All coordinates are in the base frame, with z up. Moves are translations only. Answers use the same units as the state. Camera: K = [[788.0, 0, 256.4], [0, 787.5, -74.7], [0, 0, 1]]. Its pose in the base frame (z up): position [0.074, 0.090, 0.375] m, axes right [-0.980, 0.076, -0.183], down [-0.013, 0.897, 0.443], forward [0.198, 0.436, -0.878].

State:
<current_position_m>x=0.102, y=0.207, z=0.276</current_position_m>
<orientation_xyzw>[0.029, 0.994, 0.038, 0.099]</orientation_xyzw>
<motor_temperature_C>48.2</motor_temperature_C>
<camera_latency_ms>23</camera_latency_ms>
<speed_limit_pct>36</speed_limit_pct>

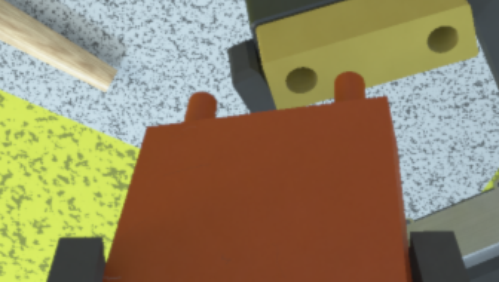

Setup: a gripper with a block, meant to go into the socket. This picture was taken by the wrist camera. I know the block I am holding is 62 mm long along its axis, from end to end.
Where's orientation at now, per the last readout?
[0.029, 0.994, 0.038, 0.099]
